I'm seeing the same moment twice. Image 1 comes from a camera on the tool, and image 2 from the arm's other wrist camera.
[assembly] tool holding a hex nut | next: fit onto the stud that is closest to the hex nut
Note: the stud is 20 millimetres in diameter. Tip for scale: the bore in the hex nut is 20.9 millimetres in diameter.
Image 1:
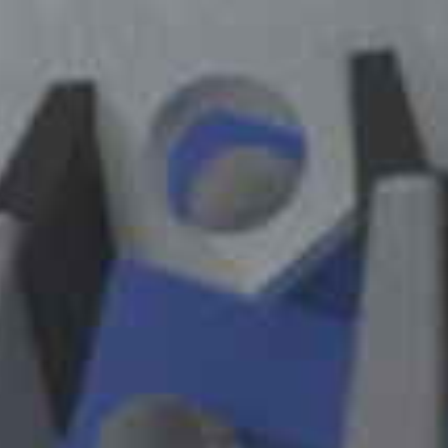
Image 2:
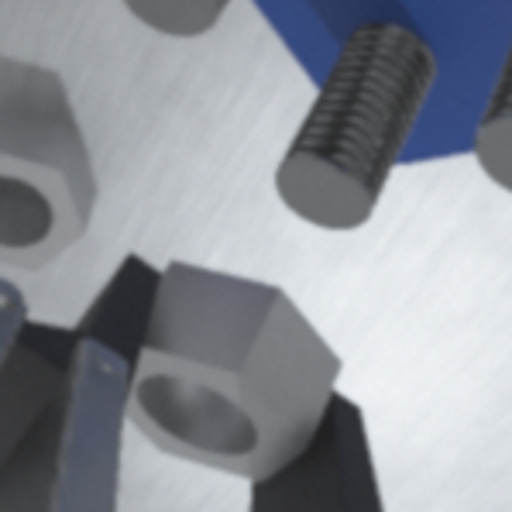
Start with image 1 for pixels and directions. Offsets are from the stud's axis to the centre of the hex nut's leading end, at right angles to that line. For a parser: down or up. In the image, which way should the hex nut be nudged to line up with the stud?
up

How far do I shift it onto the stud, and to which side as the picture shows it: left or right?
3.7 mm to the left

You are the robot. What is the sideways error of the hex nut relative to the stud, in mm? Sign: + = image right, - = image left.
+3.7 mm

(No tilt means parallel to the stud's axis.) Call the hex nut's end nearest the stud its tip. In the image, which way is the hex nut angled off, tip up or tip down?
Tip up

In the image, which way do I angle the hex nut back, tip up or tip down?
Tip down
